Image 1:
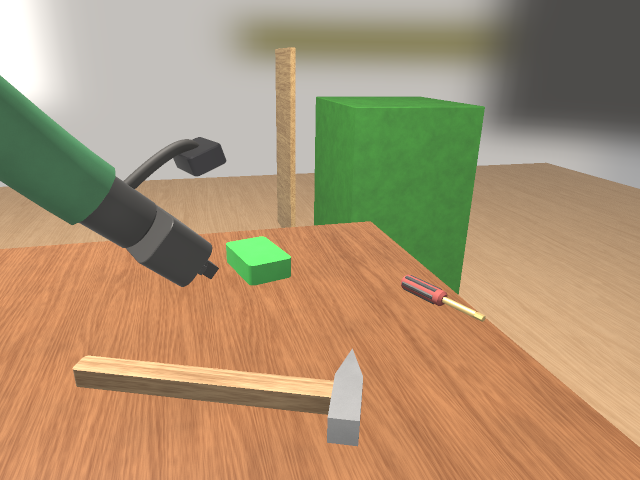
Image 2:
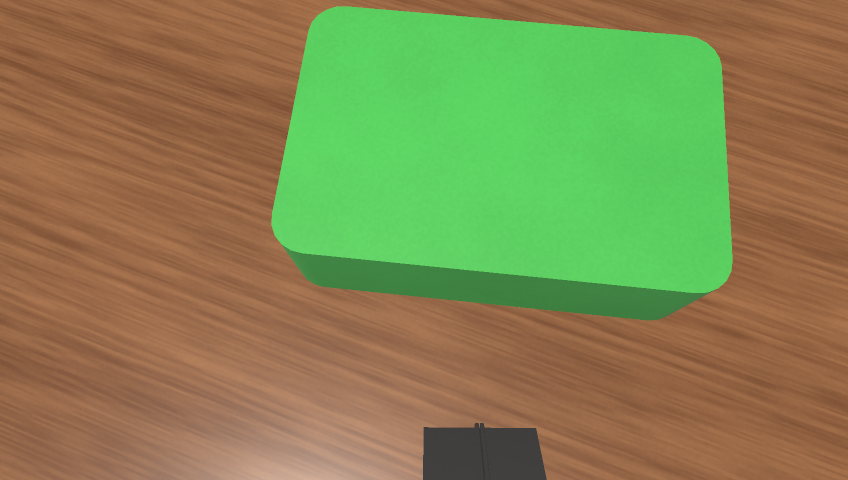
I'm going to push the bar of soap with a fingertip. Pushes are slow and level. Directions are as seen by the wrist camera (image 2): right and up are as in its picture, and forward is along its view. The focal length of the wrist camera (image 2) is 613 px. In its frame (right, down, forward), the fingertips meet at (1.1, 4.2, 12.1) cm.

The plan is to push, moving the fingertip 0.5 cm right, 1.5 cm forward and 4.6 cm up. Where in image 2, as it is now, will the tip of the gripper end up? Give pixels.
(495, 224)

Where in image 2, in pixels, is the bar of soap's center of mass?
(498, 165)

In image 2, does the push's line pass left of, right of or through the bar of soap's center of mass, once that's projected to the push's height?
Through it

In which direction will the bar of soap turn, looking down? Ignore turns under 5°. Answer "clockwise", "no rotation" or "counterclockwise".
no rotation

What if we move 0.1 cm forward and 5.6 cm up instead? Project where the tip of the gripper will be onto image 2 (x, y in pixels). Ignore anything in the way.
(476, 169)

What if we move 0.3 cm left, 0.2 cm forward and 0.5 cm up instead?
(463, 425)
